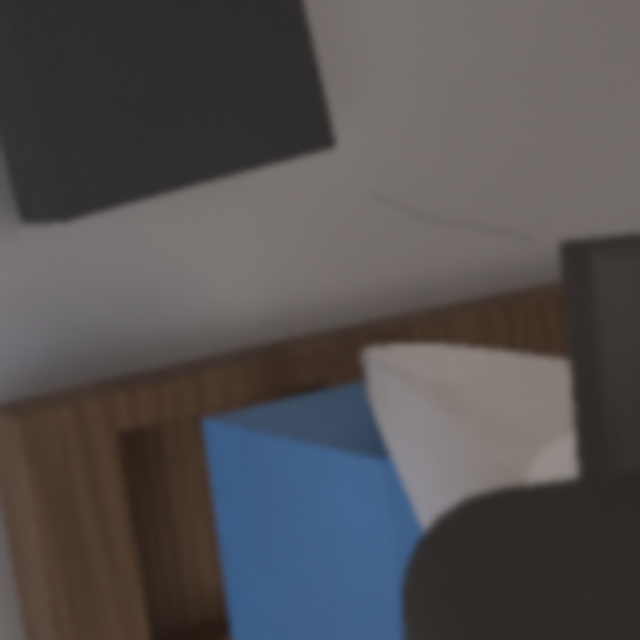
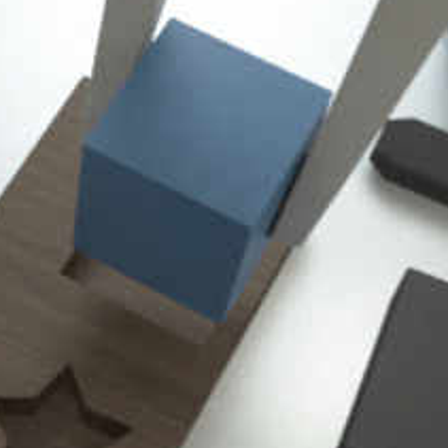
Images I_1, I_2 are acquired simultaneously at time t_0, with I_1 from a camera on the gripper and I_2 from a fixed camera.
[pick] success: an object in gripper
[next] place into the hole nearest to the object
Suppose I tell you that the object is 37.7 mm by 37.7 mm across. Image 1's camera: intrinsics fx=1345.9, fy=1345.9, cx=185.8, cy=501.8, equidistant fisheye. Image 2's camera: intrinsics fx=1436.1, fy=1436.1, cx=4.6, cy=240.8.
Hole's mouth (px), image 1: (240, 520)
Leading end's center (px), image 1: (328, 515)
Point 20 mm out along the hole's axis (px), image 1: (306, 543)
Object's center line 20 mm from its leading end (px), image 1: (408, 540)
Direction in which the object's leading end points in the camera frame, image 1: [-0.46, -0.16, 0.87]
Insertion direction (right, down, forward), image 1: [-0.46, -0.16, 0.87]
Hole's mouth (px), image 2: (167, 248)
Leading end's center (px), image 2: (184, 223)
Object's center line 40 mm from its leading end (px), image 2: (207, 126)
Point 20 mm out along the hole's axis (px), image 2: (176, 207)
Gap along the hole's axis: 21.2 mm
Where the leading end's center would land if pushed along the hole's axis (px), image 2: (174, 267)
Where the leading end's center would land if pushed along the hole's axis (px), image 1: (256, 493)
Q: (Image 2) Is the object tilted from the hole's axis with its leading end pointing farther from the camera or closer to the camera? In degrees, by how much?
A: 0°
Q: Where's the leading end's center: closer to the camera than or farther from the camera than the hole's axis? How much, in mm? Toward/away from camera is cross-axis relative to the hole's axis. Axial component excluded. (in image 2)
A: Closer, 4.5 mm
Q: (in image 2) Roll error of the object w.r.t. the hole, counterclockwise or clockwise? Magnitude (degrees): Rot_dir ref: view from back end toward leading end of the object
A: Clockwise, 1°
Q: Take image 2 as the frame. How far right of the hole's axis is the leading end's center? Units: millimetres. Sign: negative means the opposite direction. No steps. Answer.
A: +2.6
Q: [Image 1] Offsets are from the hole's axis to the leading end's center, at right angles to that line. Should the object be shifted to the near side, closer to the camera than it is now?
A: Yes
